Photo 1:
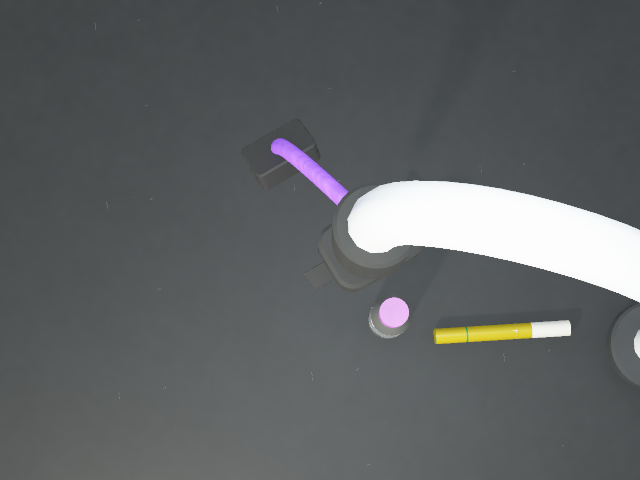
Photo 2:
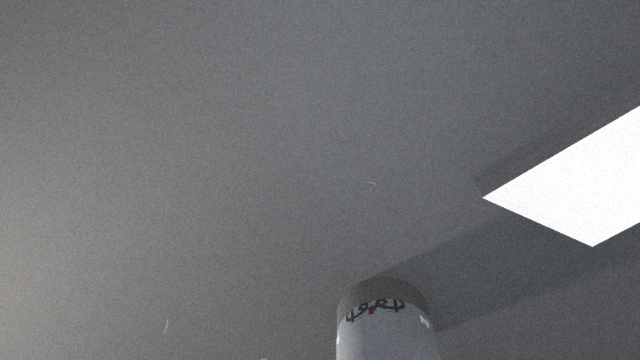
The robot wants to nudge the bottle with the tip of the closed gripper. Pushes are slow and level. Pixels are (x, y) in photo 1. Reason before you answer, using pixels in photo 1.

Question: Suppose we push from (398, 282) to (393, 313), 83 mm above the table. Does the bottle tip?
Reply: Center of mass: (390, 316)
The push is 83 mm up, and the edge of the base is 20 mm past the center of mass.
Tipping takes table friction over about 0.2, and most tables have more.
Answer: Yes
